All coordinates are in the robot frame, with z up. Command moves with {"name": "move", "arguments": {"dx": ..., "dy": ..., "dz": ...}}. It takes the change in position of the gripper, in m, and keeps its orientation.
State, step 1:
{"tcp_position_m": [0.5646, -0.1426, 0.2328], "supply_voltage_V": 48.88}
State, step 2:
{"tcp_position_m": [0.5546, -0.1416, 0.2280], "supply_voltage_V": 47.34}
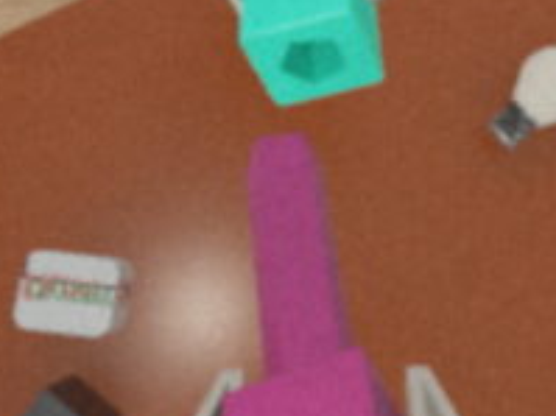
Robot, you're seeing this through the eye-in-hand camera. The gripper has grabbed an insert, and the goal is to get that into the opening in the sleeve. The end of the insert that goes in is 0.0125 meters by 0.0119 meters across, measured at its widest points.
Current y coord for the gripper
-0.1416 m
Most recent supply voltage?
47.34 V
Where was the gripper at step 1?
[0.5646, -0.1426, 0.2328]
